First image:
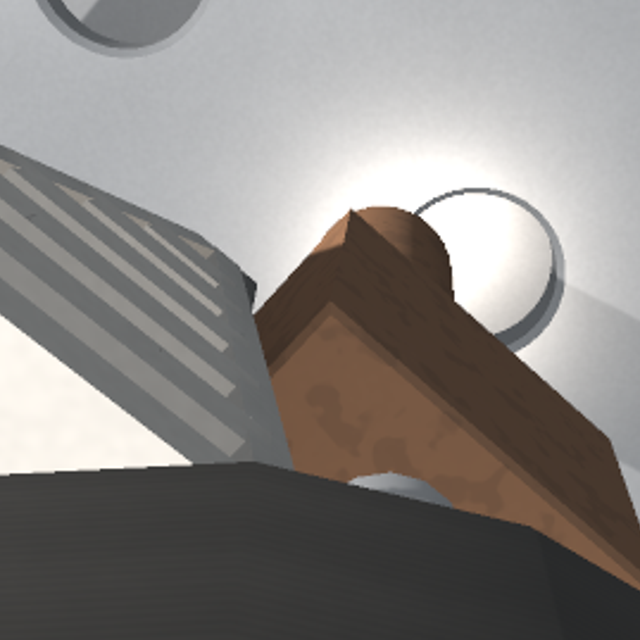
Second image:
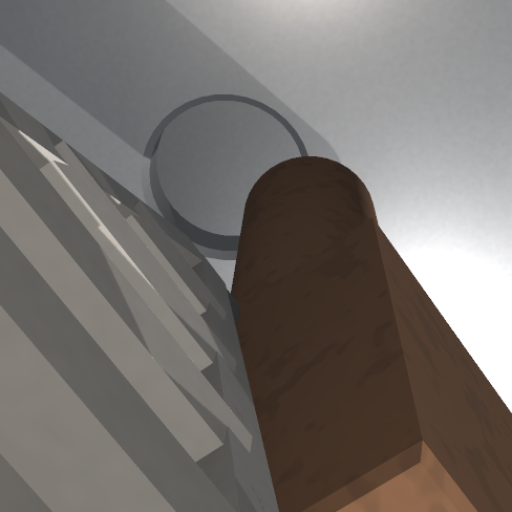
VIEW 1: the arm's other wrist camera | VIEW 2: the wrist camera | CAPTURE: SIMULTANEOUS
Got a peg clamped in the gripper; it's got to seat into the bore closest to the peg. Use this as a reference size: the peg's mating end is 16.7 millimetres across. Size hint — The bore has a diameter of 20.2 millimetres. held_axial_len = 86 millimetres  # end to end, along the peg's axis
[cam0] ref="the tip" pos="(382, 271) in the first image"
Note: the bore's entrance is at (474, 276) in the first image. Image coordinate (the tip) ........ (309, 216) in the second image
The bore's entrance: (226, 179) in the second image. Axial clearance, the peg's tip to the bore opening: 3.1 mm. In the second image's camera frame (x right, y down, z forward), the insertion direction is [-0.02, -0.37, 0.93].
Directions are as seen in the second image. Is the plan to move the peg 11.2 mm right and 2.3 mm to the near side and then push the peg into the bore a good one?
No. That move goes the wrong way. Move the peg 11.2 mm left and 2.3 mm to the near side. Then guide it straight in.
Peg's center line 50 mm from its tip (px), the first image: (368, 413)
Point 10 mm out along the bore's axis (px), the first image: (479, 299)
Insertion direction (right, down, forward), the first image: [0.03, -0.34, 0.94]
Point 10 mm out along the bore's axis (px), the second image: (220, 202)
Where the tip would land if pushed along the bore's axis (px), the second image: (309, 209)
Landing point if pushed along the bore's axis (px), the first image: (382, 265)

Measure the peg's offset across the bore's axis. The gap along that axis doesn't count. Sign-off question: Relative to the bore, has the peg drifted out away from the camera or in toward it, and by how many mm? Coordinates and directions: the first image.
In toward the camera, 2.5 mm

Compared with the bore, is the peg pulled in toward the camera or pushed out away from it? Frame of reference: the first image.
Pulled in

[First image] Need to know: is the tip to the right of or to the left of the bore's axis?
Left
